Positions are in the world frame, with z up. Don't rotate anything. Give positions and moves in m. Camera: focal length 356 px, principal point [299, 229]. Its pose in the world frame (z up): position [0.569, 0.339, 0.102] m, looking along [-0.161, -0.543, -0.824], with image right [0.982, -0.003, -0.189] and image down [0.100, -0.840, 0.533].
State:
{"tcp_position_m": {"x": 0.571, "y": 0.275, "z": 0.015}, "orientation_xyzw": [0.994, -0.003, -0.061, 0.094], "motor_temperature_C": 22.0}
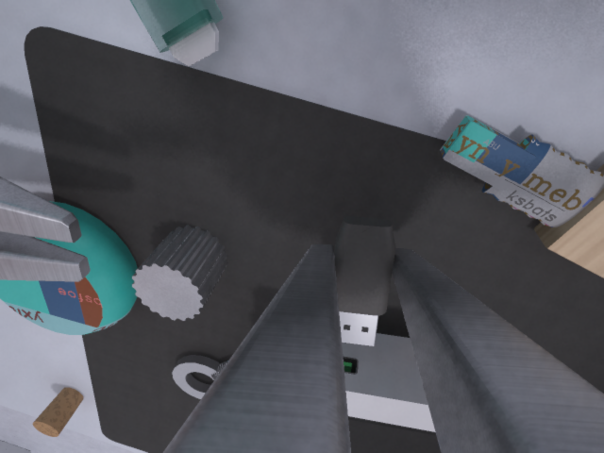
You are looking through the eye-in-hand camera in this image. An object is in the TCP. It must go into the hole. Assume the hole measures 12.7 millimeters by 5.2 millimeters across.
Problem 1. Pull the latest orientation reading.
[0.994, -0.003, -0.061, 0.094]
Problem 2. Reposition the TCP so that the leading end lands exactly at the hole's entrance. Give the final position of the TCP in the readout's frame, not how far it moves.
{"x": 0.566, "y": 0.263, "z": 0.015}
